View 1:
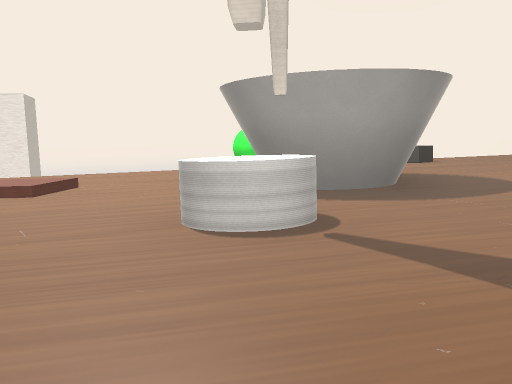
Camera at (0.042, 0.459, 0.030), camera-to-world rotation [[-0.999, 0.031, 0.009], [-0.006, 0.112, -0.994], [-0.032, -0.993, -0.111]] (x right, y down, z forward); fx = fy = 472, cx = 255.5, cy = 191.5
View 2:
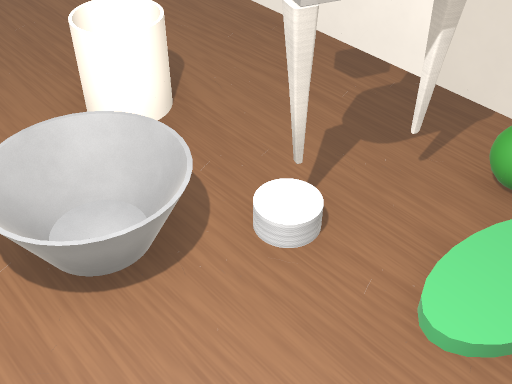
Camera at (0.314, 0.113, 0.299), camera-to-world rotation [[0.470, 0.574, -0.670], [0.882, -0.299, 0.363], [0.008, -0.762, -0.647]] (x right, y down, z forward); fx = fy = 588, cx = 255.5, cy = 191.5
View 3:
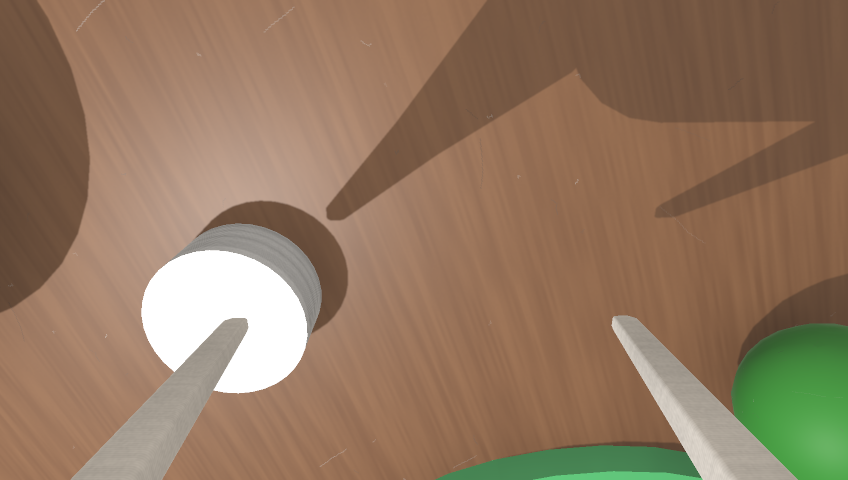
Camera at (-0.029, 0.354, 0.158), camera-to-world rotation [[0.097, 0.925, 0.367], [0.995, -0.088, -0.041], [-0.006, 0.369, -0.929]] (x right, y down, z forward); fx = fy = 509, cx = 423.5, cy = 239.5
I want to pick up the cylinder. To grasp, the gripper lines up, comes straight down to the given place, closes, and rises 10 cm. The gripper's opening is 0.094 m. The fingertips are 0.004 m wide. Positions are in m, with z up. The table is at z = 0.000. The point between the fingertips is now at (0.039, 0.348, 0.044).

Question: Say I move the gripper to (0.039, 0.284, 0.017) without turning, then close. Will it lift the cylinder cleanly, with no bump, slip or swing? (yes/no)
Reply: yes

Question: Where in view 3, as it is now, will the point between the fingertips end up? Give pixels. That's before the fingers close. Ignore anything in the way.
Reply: (225, 295)

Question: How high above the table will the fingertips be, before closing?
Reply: 0.017 m
